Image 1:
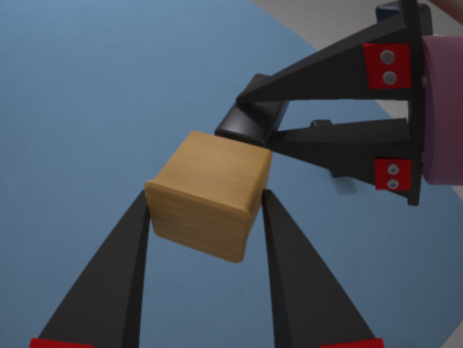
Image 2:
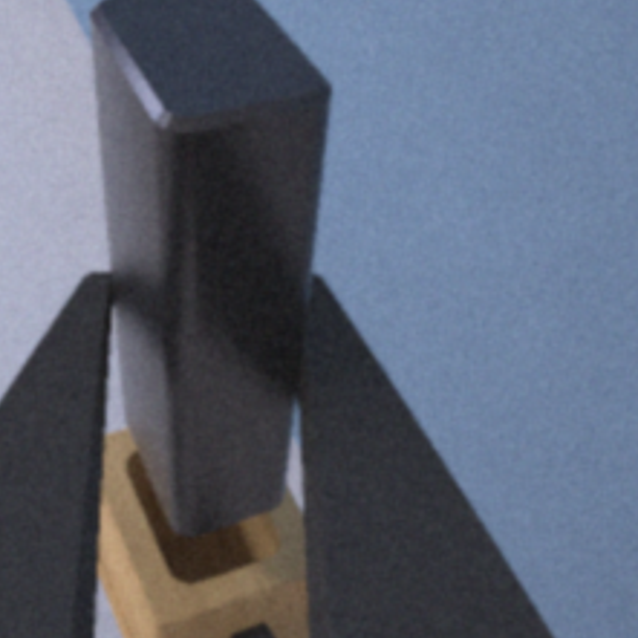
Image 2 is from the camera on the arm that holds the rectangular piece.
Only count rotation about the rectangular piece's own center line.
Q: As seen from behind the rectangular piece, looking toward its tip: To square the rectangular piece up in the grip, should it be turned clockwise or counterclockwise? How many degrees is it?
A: 22 degrees clockwise
